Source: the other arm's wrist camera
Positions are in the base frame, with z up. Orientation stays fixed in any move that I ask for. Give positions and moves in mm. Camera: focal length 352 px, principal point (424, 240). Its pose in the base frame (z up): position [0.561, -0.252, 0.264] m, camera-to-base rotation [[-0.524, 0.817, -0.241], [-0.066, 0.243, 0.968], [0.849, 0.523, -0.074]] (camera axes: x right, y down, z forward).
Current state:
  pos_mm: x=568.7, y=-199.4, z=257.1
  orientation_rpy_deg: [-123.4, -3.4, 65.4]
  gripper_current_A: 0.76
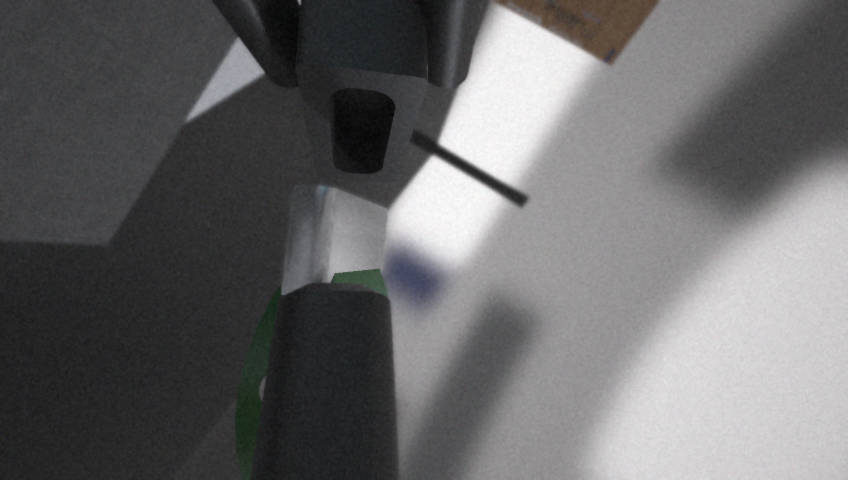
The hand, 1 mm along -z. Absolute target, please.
x=568.7, y=-199.4, z=256.1
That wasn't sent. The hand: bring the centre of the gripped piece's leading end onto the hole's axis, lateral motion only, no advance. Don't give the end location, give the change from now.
x=-0.6, y=2.0, z=0.9
